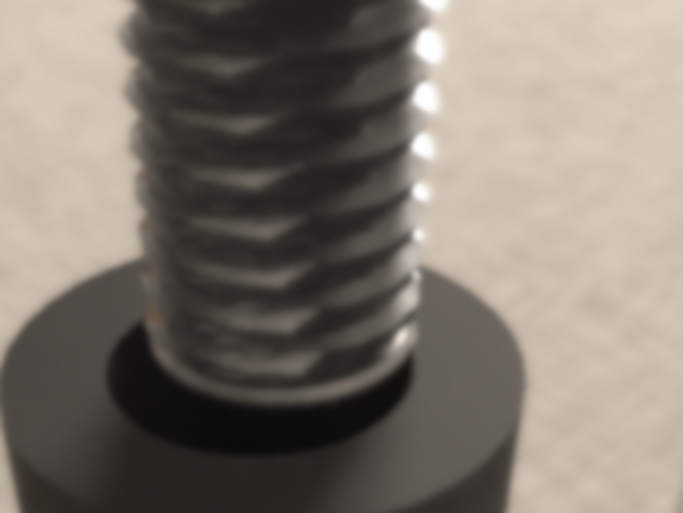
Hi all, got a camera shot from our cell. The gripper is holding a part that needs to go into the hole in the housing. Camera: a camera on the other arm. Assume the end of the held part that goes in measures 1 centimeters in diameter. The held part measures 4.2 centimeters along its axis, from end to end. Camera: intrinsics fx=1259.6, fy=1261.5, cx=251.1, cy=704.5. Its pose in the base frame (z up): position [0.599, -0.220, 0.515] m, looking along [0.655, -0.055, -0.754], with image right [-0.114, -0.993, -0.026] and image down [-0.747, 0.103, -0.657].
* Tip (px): (281, 340)
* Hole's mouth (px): (259, 364)
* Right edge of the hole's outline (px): (414, 360)
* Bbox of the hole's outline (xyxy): [105, 286, 415, 457]
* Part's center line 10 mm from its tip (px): (278, 53)
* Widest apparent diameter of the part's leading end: 259 px
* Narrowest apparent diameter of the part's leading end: 139 px
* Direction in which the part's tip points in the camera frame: [0.03, 0.68, 0.73]
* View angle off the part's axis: 59°
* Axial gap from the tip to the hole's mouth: 0.1 mm
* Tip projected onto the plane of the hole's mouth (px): (282, 343)
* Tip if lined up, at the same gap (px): (259, 360)
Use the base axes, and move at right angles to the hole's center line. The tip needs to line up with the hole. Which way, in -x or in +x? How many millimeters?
-x, 1.2 mm
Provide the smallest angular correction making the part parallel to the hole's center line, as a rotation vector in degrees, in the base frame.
[0, 0, 0]
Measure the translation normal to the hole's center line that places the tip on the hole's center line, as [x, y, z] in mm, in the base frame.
[-1.2, 1.0, 0.0]
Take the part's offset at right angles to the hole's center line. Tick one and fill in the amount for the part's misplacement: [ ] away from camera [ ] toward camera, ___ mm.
Away from camera, 1.4 mm
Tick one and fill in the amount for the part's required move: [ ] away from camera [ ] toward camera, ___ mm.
Toward camera, 1.4 mm
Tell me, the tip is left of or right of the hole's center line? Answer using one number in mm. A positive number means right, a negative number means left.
+0.8
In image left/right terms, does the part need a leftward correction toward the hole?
Yes
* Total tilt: 0°
